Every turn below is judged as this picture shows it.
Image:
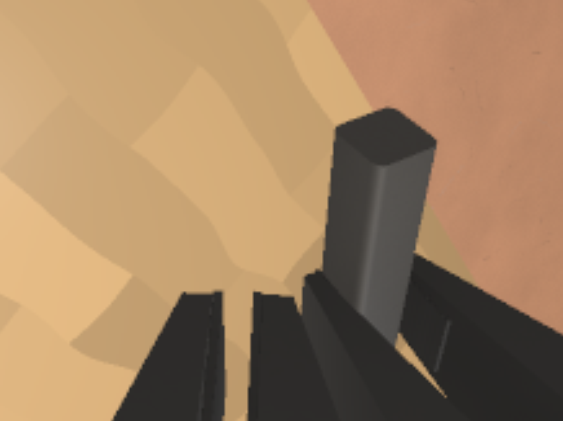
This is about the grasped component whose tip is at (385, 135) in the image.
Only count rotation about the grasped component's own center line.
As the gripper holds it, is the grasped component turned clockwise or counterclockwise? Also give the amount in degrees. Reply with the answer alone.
Counterclockwise, 4.7°
